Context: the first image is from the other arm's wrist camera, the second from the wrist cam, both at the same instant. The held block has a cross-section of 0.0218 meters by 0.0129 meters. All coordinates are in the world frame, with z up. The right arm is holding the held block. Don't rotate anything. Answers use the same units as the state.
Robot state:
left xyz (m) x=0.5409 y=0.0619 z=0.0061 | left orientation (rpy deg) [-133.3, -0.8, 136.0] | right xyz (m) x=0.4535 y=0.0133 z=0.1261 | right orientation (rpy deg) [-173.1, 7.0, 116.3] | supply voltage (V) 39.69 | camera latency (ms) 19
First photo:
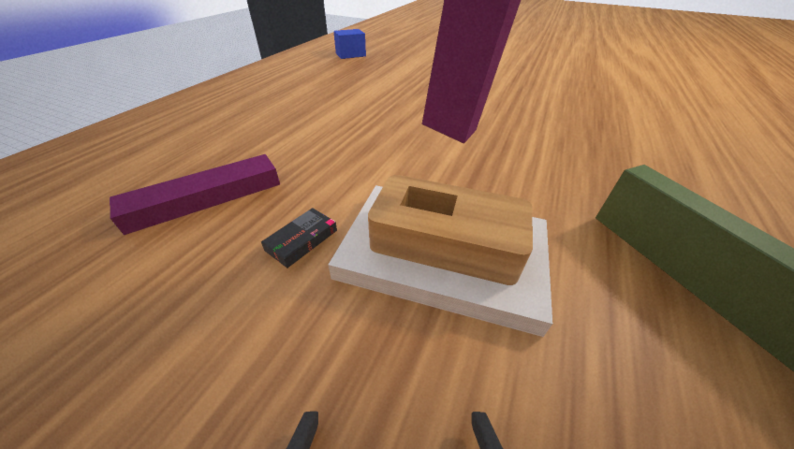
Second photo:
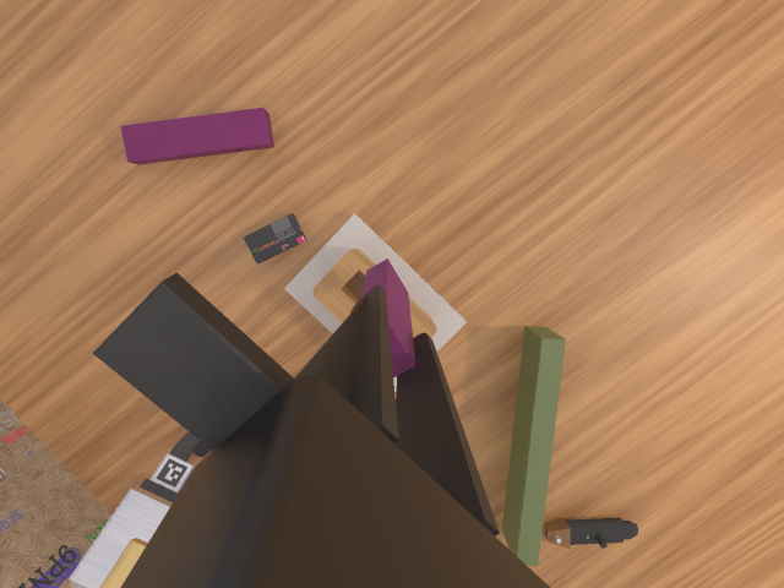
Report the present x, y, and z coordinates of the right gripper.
x=0.4535 y=0.0133 z=0.1261
